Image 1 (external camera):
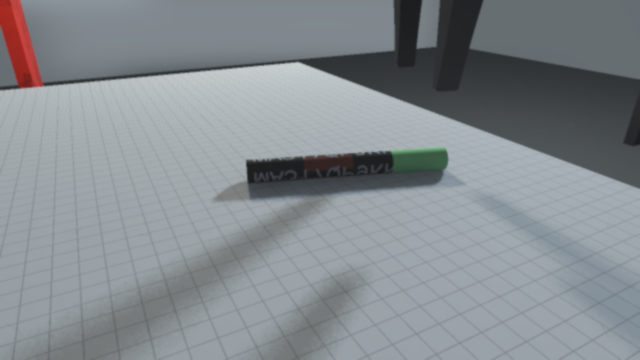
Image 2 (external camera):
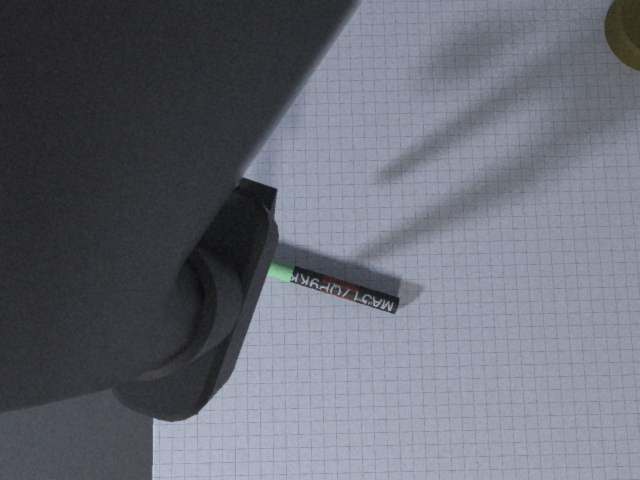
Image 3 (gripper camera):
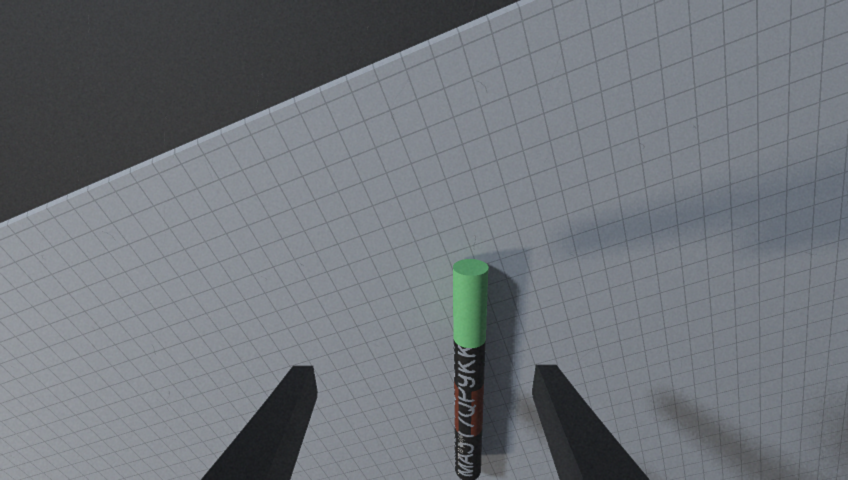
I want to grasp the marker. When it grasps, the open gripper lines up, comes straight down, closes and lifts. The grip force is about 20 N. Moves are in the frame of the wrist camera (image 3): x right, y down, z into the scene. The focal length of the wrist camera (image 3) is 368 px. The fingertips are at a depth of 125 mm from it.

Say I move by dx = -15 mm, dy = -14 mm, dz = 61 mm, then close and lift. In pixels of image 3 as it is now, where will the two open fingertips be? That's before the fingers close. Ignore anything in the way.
(321, 305) and (467, 304)

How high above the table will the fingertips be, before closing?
1 mm

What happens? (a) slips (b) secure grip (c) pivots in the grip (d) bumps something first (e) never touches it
d
